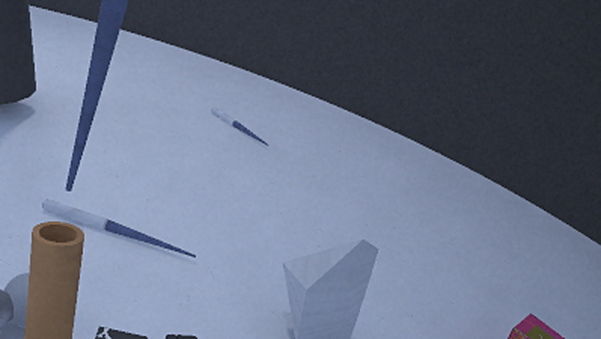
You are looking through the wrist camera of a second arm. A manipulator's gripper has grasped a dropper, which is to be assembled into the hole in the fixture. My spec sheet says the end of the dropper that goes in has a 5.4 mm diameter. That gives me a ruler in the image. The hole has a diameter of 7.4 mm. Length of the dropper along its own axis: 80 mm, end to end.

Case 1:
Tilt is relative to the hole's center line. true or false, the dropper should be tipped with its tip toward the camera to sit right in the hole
false
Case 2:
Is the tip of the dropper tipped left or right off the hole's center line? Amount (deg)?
9.2° left
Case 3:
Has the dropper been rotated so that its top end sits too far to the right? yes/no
yes
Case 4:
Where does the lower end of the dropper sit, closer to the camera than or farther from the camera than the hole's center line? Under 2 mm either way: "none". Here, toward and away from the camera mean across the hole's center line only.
closer
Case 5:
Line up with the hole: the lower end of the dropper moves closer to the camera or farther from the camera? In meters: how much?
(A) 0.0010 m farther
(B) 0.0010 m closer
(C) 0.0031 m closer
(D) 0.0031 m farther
D
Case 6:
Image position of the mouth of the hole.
(58,233)
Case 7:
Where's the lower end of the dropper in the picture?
(68,190)
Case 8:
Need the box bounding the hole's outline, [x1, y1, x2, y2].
[38, 224, 77, 242]
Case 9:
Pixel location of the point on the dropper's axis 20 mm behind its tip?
(95,81)
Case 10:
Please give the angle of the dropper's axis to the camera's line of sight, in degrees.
81.8
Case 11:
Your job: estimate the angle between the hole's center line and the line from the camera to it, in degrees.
62.8
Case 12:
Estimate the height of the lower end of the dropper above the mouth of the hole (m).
0.0102
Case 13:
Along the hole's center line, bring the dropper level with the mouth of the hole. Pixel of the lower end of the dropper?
(63,241)
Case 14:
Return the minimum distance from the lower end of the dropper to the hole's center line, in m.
0.0033
